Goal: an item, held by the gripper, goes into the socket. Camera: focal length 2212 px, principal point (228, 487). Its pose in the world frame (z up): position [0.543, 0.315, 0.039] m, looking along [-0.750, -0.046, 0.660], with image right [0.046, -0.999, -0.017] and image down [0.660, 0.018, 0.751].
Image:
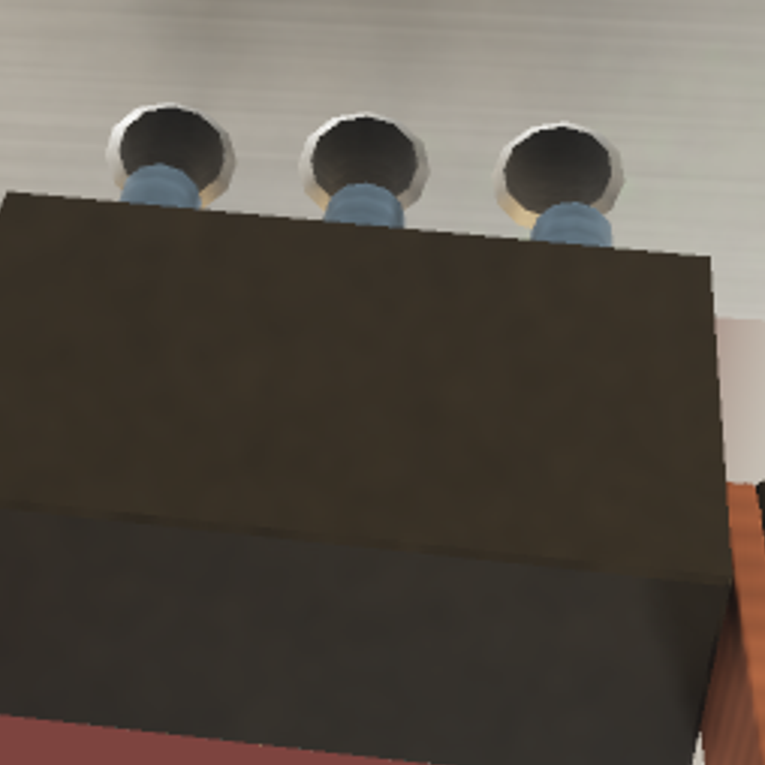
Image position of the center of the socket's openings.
(363, 169)

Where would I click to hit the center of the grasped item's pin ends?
(364, 218)

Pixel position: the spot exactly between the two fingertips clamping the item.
(307, 529)

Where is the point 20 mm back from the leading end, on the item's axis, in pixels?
(331, 416)

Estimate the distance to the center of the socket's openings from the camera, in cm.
13.9 cm

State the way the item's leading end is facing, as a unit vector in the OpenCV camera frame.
[0.13, -0.60, 0.79]

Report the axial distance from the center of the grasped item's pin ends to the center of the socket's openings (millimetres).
8.9

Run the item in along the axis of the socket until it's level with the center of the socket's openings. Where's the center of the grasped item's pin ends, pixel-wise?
(367, 136)

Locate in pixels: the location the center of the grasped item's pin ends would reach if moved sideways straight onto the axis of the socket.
(360, 251)

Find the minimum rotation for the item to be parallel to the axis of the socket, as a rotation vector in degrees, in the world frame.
[0, -4, -4]

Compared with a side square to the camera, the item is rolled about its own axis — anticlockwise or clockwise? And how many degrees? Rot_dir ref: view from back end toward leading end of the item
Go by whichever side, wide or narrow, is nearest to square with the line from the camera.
5° anticlockwise

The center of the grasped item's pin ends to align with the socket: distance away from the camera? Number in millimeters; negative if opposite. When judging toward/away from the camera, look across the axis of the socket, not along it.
2.3

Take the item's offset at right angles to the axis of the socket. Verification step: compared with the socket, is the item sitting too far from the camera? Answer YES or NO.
NO

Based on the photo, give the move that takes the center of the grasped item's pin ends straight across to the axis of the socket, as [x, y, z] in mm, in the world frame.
[0.0, 0.1, 2.3]

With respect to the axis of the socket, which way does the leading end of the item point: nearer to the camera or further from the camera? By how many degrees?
4° further

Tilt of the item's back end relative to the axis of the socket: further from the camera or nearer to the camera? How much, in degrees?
4° nearer

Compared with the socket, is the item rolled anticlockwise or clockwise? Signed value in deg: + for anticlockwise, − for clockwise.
0

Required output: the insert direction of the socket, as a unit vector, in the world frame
[-0.99, -0.11, 0.00]

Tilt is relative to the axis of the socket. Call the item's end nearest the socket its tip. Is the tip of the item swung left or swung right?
It's swung right.

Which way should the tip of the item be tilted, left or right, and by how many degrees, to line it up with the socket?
Left, 4 degrees
